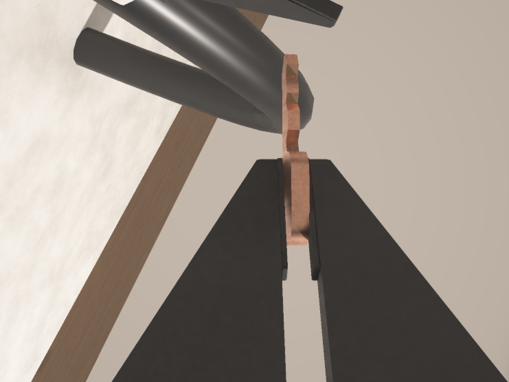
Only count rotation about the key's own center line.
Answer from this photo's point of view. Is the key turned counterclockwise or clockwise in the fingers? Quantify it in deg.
6 degrees clockwise
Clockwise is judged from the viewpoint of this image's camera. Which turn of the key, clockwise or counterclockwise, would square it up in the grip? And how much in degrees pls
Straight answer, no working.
6 degrees counterclockwise
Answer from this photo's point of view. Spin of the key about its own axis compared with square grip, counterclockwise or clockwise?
clockwise
